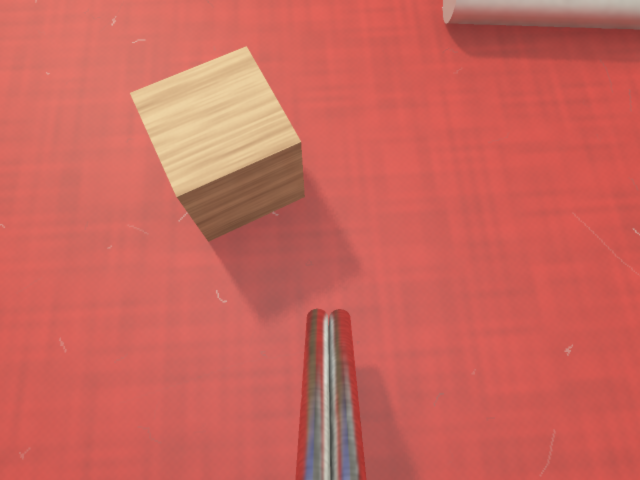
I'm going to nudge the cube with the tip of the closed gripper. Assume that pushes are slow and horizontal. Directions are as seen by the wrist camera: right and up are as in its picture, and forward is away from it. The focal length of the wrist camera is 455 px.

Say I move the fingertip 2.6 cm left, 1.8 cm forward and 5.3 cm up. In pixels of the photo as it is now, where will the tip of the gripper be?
(249, 170)

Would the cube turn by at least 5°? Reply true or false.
true

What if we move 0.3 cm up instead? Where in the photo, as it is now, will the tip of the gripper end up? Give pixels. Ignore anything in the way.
(327, 332)
